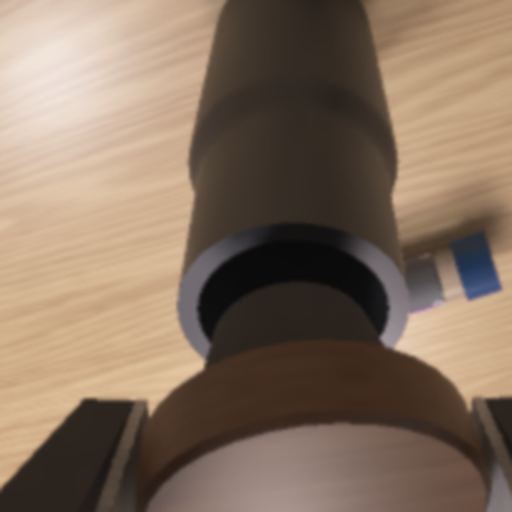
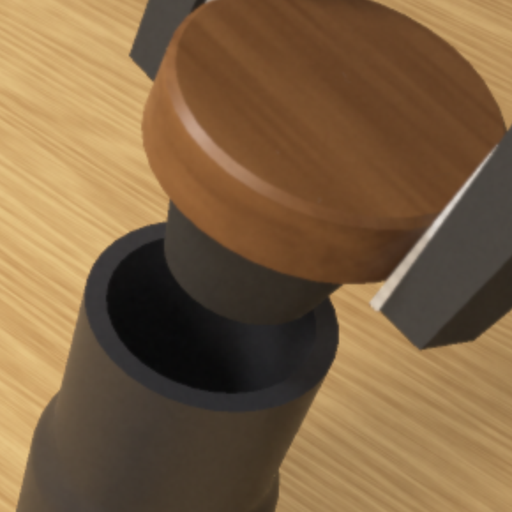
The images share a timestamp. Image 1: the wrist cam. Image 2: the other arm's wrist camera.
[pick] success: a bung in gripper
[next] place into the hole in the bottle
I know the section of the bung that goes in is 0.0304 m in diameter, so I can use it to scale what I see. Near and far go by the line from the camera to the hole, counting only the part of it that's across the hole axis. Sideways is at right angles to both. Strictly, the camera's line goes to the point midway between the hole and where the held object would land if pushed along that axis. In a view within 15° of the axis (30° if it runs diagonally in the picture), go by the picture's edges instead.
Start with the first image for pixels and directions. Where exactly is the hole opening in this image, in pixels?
[293, 315]
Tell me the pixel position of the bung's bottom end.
[292, 343]
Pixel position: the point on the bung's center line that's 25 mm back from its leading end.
[309, 480]
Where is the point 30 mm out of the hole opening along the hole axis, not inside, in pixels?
[293, 472]
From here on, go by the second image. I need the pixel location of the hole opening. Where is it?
[210, 310]
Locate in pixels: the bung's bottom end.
[244, 259]
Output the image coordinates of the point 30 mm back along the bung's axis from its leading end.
[328, 109]
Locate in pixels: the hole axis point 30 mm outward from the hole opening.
[264, 163]
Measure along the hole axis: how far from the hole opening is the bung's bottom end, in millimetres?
9.4 mm
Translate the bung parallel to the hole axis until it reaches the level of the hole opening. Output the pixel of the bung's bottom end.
[228, 301]
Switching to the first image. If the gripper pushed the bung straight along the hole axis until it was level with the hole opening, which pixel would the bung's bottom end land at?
[292, 299]
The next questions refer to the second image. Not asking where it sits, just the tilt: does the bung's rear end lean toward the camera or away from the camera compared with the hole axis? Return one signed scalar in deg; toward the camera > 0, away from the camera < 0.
1
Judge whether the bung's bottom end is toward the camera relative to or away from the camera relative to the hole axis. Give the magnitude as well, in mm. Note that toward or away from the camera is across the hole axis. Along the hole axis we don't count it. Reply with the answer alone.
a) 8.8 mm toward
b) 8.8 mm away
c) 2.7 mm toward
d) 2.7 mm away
d
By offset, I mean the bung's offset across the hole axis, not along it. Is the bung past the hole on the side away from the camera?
Yes
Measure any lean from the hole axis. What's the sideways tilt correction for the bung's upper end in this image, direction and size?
Left, 6°
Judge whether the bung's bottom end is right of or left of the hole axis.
right
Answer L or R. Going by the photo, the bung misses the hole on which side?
R
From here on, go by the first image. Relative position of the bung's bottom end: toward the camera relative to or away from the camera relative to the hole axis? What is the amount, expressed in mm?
toward, 3.4 mm
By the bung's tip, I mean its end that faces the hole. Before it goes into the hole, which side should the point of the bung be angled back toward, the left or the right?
It should be angled back toward the right.
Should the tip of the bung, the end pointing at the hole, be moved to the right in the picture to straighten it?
Yes
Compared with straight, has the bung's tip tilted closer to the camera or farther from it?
Farther from the camera.
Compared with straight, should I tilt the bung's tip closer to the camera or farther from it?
Closer to the camera.
